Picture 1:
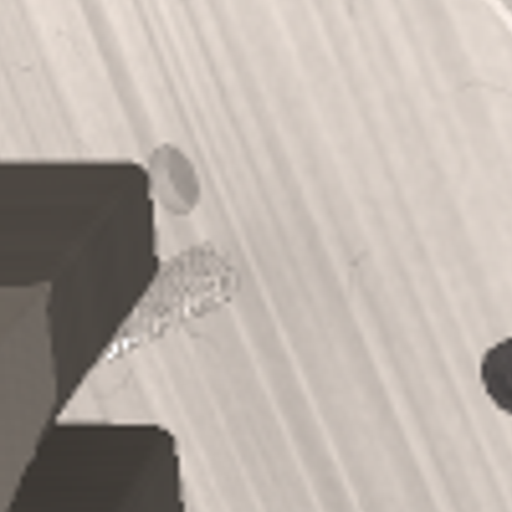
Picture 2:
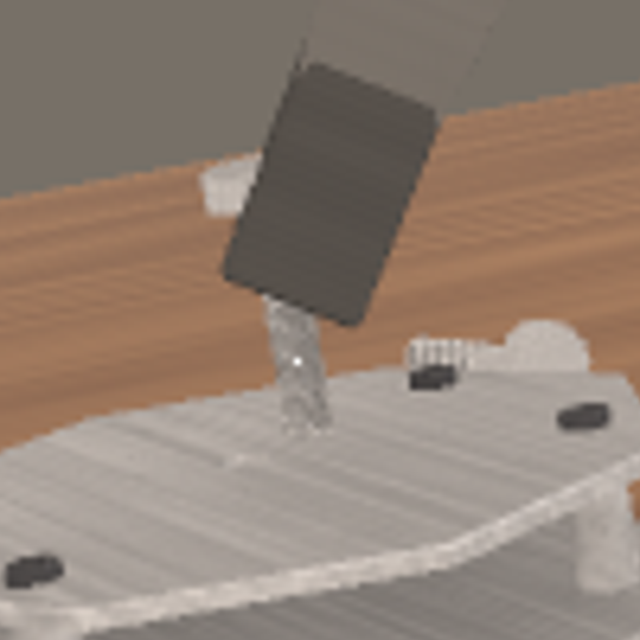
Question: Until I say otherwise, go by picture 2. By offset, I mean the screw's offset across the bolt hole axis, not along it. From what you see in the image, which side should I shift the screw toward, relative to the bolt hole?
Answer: The left
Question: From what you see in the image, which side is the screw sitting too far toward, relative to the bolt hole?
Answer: The right
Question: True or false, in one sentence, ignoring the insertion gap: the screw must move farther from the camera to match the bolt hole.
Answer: True, it must move farther from the camera.
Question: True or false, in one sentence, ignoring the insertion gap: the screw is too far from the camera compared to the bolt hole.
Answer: False, it is not too far from the camera.
